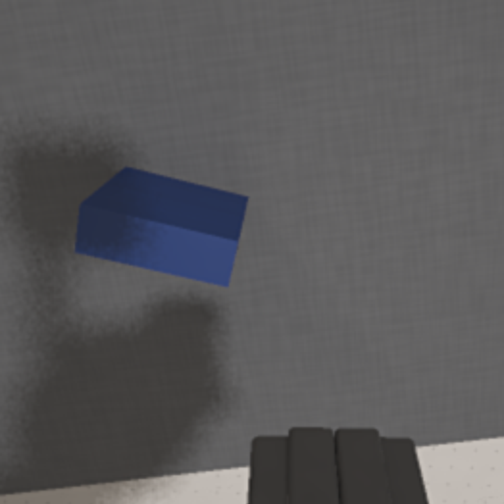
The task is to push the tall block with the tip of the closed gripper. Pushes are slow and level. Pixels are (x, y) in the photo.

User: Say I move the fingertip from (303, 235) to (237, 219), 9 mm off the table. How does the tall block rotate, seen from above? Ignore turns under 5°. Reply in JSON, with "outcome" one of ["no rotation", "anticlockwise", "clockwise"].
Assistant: {"outcome": "no rotation"}
